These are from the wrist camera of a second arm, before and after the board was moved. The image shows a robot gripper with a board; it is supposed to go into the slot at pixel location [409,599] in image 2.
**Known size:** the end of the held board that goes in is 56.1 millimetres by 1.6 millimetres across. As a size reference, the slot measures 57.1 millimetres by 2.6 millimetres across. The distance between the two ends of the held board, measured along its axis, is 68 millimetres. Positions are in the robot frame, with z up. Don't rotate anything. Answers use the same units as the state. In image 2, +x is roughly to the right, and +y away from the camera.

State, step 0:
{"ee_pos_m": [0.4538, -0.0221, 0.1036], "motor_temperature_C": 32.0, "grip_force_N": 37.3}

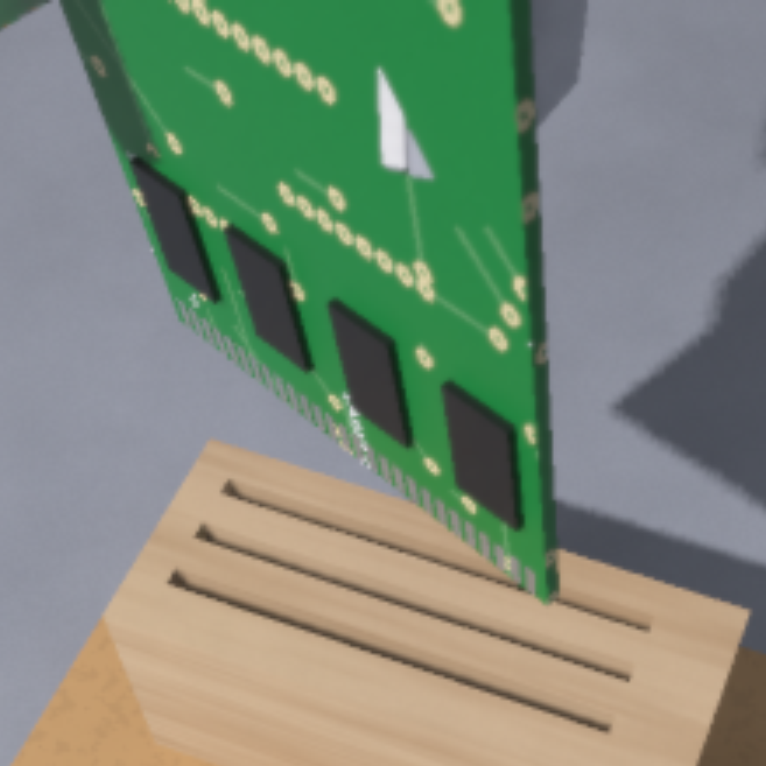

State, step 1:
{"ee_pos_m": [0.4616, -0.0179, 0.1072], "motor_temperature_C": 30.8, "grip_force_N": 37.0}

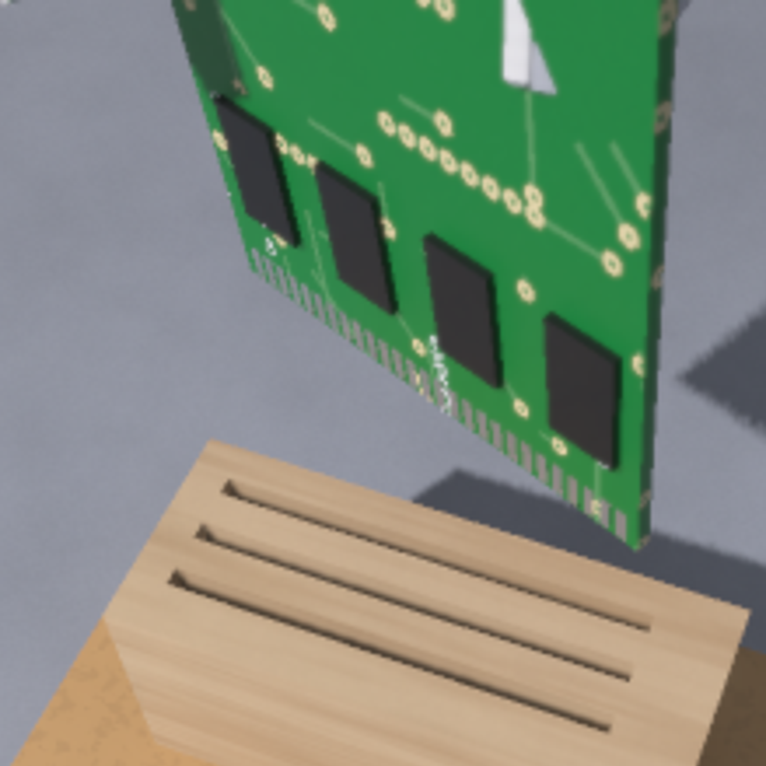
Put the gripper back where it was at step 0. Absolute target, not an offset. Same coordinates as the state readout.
[0.4538, -0.0221, 0.1036]
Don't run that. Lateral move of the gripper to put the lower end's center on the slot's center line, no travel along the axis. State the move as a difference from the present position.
[-0.0030, -0.0019, 0.0000]
